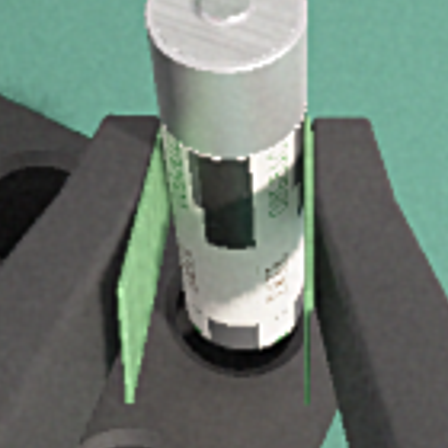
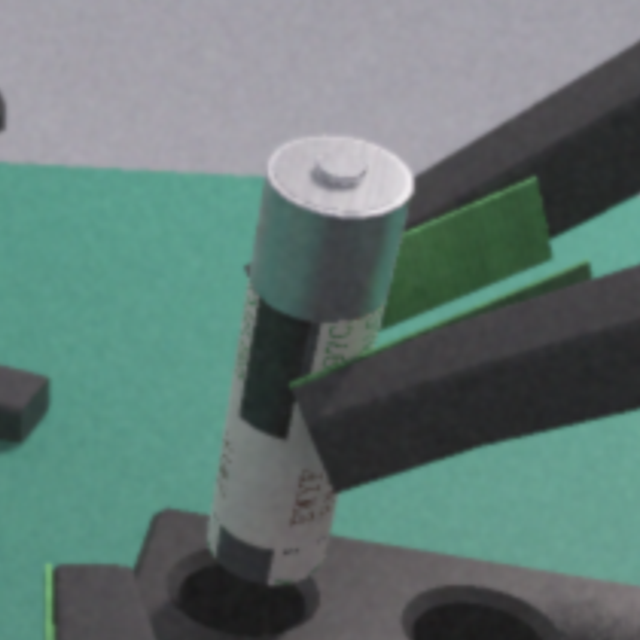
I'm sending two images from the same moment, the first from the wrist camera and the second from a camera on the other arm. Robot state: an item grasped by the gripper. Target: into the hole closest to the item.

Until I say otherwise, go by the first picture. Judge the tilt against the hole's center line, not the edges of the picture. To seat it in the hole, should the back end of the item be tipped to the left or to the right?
right
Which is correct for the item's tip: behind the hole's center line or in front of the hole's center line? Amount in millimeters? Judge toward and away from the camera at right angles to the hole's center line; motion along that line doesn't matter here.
in front, 2.6 mm
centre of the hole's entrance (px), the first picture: (238, 307)
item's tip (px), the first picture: (245, 297)
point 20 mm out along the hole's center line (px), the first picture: (259, 247)
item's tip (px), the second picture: (266, 543)
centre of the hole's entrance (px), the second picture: (242, 589)
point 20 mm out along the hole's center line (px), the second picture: (257, 480)
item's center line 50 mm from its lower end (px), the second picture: (319, 273)
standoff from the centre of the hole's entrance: 8.7 mm
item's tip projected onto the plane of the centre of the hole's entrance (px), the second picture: (259, 589)
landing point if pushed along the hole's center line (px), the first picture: (236, 322)
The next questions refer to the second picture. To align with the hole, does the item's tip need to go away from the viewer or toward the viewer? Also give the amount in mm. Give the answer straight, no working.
toward, 0.7 mm
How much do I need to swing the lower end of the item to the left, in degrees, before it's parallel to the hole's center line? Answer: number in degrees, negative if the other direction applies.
-2
